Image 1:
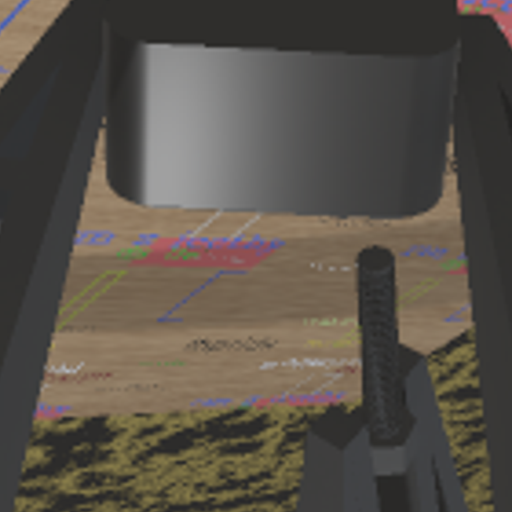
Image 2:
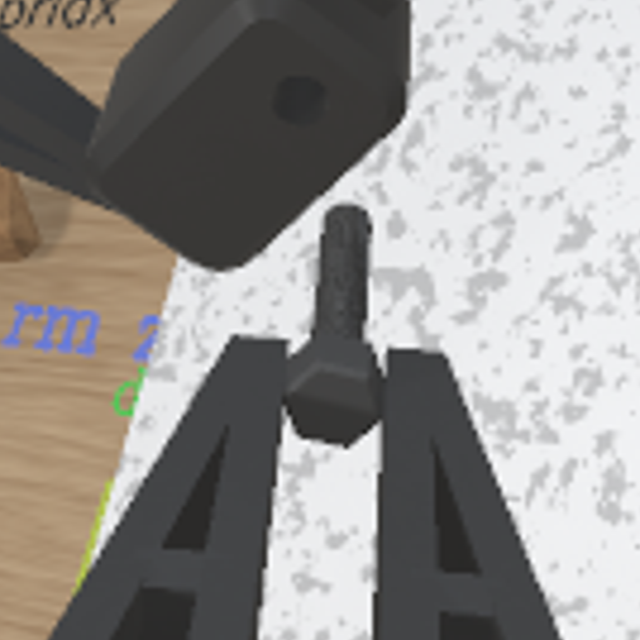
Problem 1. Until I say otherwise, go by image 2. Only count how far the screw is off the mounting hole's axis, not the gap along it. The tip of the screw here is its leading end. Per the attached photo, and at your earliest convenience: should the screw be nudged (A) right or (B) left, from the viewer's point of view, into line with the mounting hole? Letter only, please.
B
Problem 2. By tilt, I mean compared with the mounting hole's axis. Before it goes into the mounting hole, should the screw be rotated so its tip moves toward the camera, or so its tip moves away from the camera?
It should be rotated so its tip moves toward the camera.
